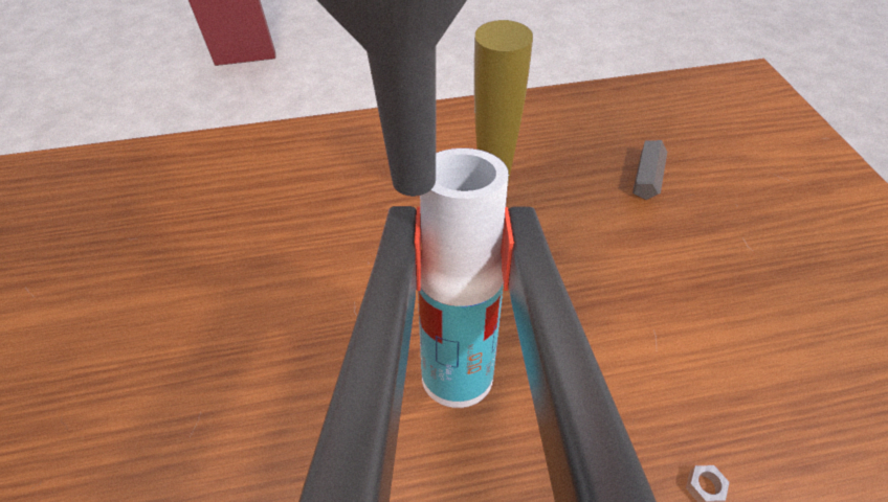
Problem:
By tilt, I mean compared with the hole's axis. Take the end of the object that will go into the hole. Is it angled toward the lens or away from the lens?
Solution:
Away from the lens

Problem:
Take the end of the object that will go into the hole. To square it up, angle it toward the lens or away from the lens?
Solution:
Toward the lens

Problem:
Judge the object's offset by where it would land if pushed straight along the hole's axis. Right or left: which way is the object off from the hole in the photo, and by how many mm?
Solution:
Left, 13.1 mm

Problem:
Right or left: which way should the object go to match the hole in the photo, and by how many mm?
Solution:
Right, 13.1 mm

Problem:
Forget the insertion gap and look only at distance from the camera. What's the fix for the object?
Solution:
Move it away from the camera.

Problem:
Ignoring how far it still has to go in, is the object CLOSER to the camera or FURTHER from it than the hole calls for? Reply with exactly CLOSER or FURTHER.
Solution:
CLOSER

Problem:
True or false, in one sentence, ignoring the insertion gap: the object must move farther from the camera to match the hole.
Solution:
True, it must move farther from the camera.

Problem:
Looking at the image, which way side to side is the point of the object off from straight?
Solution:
Right

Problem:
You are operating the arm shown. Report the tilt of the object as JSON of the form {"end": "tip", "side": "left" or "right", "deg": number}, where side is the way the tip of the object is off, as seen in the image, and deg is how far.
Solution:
{"end": "tip", "side": "right", "deg": 1.5}
